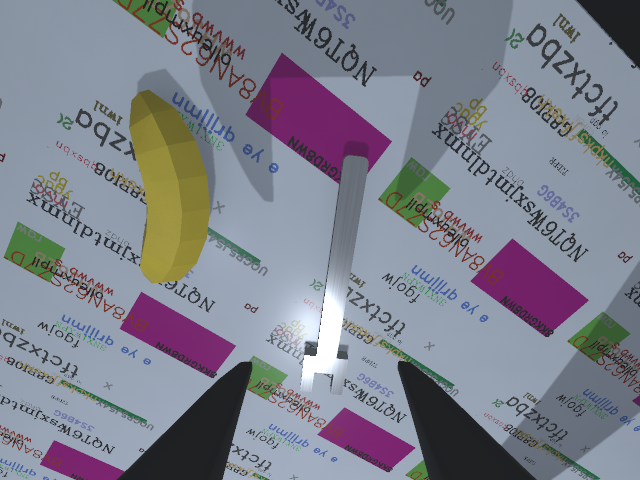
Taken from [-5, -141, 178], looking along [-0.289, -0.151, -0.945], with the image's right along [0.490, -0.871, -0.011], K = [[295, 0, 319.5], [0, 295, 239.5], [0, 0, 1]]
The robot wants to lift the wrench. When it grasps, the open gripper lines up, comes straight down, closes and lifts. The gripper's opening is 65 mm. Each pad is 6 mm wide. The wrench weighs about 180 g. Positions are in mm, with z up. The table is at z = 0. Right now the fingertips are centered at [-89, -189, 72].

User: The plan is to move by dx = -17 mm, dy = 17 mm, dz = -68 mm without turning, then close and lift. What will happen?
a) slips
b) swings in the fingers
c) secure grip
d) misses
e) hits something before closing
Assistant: e
